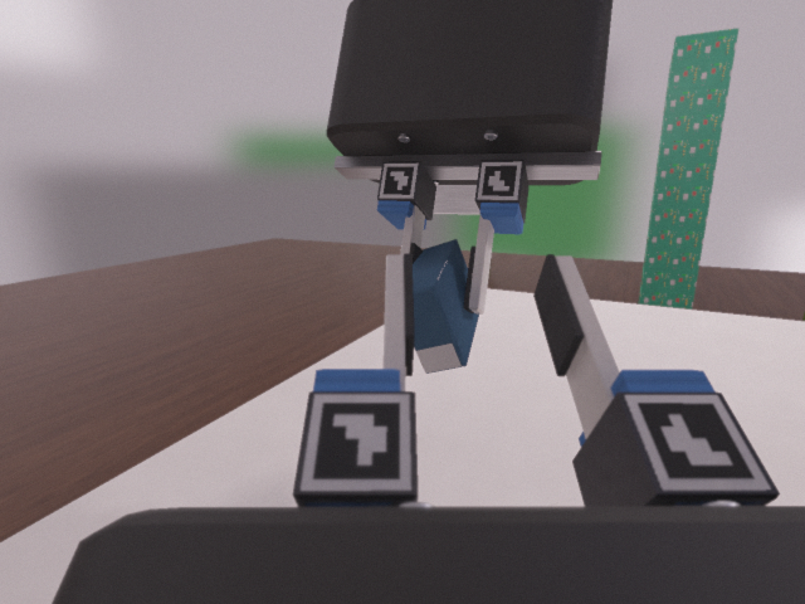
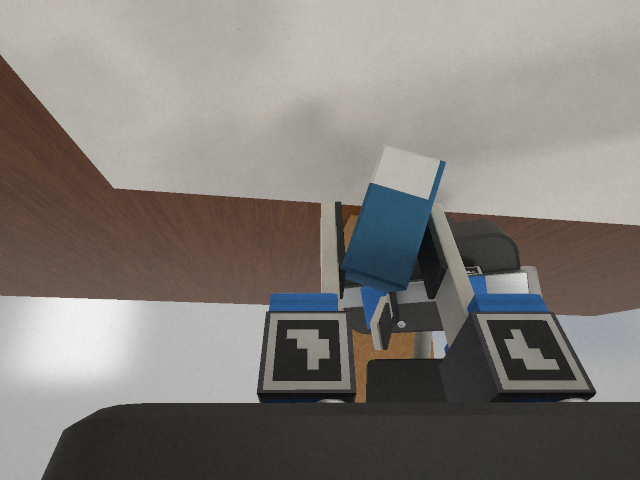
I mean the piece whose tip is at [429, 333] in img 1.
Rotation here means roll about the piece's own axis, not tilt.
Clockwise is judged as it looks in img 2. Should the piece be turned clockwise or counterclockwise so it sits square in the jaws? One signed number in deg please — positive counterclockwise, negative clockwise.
18.9
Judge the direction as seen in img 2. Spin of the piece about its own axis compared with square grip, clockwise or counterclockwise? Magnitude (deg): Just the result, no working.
clockwise, 18.9 degrees
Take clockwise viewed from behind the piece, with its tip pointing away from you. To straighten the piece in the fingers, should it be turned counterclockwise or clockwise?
counterclockwise
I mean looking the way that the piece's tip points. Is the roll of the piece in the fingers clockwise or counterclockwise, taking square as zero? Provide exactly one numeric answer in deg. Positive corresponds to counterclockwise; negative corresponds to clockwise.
-18.9
